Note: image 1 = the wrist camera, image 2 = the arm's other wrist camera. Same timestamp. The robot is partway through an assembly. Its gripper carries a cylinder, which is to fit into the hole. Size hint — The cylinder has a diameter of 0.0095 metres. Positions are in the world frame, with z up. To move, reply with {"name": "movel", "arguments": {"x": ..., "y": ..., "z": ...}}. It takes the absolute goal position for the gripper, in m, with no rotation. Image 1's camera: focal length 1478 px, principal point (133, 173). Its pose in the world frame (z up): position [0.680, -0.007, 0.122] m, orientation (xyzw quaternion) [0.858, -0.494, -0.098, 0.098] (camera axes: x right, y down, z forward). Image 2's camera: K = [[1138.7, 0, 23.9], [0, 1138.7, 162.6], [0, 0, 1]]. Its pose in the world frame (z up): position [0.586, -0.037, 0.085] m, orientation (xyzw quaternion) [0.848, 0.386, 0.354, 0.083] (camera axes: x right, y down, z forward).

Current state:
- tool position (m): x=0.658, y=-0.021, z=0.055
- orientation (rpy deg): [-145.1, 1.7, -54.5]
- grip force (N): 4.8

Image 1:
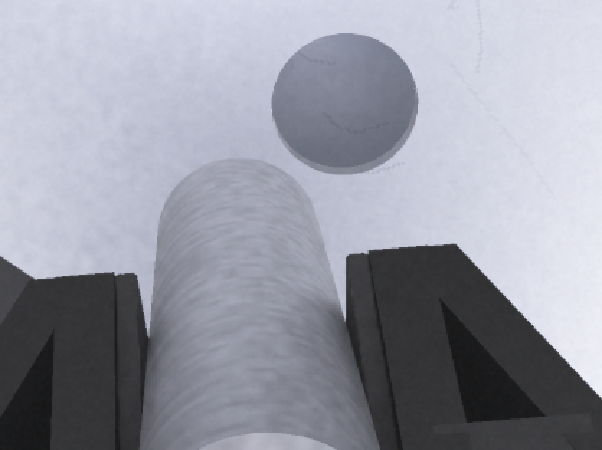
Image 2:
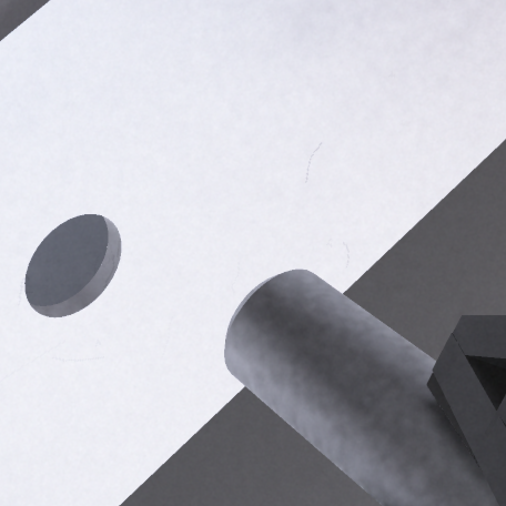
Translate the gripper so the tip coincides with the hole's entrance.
{"name": "movel", "arguments": {"x": 0.664, "y": -0.026, "z": 0.032}}
